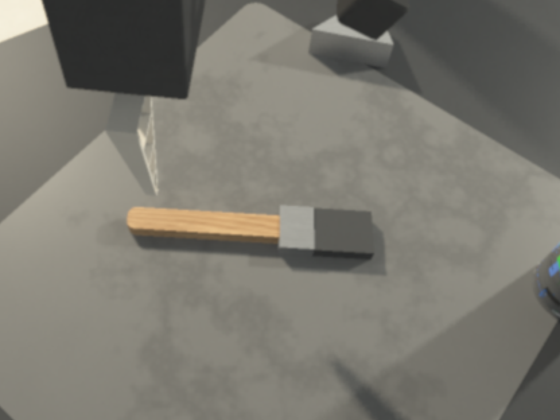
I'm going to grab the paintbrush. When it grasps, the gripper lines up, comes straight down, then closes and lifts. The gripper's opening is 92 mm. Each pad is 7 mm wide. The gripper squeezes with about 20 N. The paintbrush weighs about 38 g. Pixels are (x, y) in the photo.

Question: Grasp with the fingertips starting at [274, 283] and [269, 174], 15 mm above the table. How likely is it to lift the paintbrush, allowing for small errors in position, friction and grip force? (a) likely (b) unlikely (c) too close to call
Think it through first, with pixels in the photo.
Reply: Way in: clear.
Between the pads: nothing. They close 3 mm short of it.
Answer: b
